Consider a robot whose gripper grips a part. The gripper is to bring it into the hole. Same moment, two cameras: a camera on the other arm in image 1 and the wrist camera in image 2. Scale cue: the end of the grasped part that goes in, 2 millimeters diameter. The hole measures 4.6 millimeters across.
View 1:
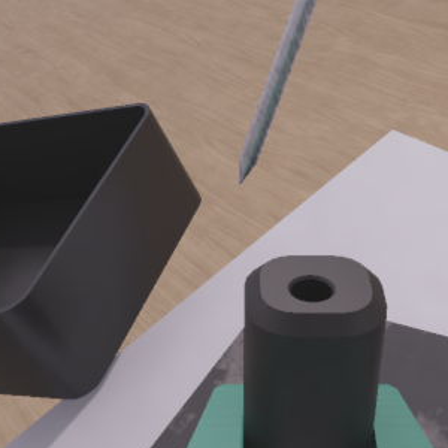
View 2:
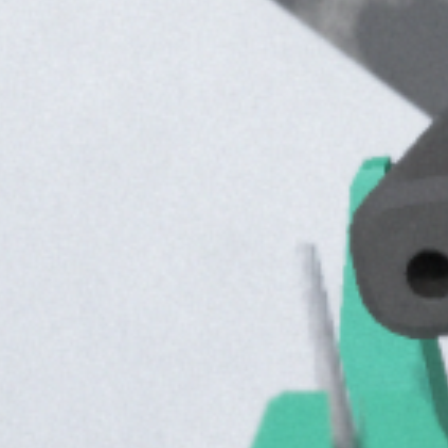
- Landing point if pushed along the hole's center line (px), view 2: (330, 215)
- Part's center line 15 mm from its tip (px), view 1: (284, 60)

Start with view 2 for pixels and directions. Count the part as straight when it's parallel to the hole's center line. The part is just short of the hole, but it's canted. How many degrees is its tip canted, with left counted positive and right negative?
+18°

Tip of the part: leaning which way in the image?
Left
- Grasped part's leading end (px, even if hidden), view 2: (304, 244)
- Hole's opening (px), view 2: (430, 276)

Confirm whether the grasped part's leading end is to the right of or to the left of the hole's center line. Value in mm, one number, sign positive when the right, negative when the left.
-9.3

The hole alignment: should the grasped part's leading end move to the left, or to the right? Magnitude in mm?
9.3 mm right
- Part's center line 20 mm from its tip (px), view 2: (317, 311)
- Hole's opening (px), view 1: (311, 288)
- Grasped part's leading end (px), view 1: (239, 183)
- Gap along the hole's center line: 9.3 mm

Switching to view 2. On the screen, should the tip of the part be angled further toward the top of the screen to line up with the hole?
Yes

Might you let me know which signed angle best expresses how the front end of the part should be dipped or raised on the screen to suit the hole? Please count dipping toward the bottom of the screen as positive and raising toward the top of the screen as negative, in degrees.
-2°

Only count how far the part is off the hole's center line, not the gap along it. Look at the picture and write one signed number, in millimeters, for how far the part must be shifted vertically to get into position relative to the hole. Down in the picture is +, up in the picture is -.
+4.9 mm
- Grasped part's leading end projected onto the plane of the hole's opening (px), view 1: (239, 255)
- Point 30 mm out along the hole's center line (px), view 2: (352, 393)

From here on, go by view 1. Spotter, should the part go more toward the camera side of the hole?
Yes

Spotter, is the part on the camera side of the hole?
No
